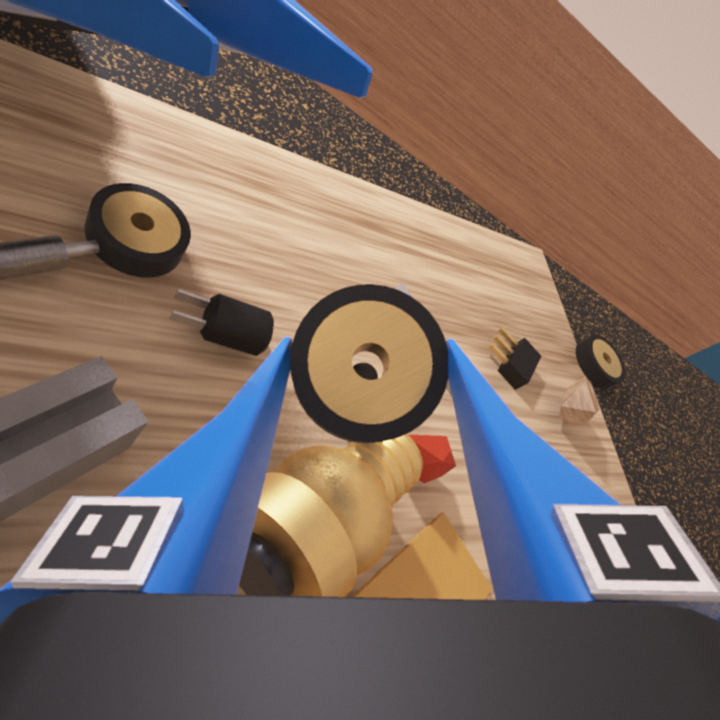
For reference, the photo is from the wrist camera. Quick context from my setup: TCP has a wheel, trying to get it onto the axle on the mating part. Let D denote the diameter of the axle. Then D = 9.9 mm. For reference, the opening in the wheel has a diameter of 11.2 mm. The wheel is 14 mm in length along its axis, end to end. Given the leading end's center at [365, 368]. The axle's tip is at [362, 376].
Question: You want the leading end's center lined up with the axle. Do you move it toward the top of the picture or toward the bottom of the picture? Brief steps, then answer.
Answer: Leading end at [365, 368], axle at [362, 376]
Gap along the axis ≈ 2.7 mm
Pushed straight on, it lands at [365, 370]
Its miss has a component of 6.3 px toward the top of the picture
Scale that way ≈ 3.04 px/mm
Offset = 6.3 / 3.04 = 2.1 mm
Final answer: down
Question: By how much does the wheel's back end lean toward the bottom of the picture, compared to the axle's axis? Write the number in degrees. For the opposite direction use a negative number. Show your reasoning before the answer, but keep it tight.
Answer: Leading end at [365, 368]
10 mm back along its center line: [369, 363]
If it were straight, that would be at [365, 363]
The difference has a component of 0.4 px toward the bottom of the picture
At about 3.26 px/mm, that's 0.4 / 3.26 = 0.1 mm
Its back end leans asin(0.1 / 10) = 1° that way, so its leading end points toward the top of the picture
Final answer: 1
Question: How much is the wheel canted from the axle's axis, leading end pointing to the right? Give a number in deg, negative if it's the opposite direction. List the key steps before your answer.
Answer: Leading end at [365, 368]
10 mm back along its center line: [369, 363]
If it were straight, that would be at [365, 363]
The difference has a component of 3.7 px to the right
At about 3.31 px/mm, that's 3.7 / 3.31 = 1.1 mm
Its back end leans asin(1.1 / 10) = 6° that way, so its leading end points to the left
Final answer: -6
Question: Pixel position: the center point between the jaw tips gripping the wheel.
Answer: [368, 348]
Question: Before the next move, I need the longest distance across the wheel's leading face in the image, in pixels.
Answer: 148
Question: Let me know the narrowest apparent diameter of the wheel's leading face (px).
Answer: 144
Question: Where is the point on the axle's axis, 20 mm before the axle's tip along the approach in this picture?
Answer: [362, 365]
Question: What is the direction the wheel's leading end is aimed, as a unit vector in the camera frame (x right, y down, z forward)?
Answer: [-0.10, 0.17, 0.98]
